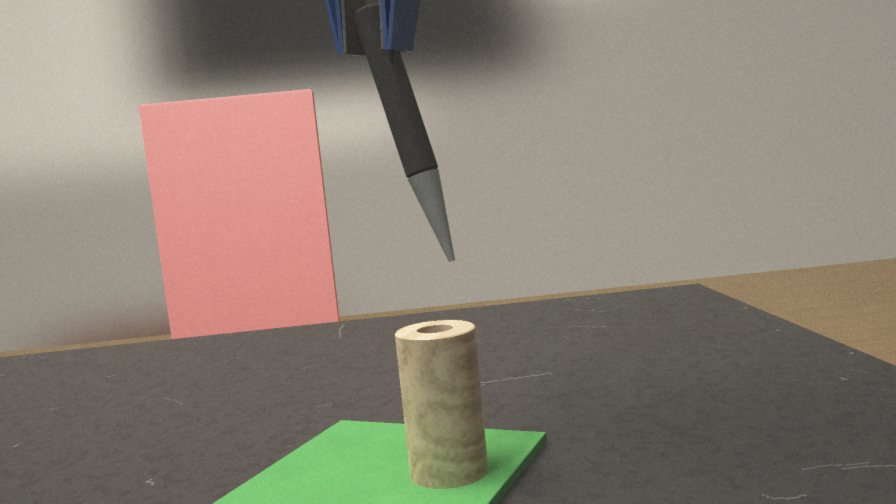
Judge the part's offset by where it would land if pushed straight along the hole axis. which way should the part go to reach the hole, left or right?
left

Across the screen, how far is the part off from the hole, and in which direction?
7.6 mm to the right

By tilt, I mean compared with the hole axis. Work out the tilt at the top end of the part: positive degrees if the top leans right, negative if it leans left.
-13°

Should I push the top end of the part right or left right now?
Right

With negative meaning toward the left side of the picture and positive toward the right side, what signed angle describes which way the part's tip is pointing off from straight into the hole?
+13°

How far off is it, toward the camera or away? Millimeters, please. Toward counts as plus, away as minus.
-12.1 mm

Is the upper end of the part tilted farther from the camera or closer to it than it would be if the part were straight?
farther

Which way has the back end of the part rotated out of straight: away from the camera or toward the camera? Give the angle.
Away from the camera, 9°

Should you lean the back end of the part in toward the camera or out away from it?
toward
